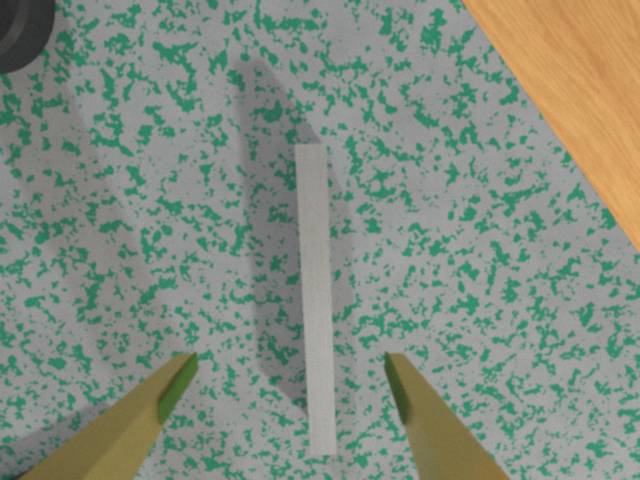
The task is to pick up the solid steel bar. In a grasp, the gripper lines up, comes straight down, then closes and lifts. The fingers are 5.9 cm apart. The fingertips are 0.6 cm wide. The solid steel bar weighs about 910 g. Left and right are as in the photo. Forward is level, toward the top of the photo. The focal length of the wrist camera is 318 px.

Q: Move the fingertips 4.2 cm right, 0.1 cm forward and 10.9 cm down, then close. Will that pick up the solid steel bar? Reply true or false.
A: false

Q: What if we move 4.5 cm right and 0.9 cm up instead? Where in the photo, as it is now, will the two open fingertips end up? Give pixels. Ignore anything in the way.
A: (341, 378) and (546, 377)

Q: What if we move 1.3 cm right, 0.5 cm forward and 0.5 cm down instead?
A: (243, 338) and (422, 338)

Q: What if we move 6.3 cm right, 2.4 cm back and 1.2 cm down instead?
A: (387, 401) and (548, 400)

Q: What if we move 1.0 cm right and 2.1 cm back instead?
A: (233, 418) and (412, 417)
